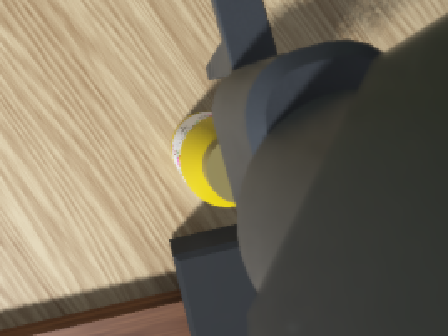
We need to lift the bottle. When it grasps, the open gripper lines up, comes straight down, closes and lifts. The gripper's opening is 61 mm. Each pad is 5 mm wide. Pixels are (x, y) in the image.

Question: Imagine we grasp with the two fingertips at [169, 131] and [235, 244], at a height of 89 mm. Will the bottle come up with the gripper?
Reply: No
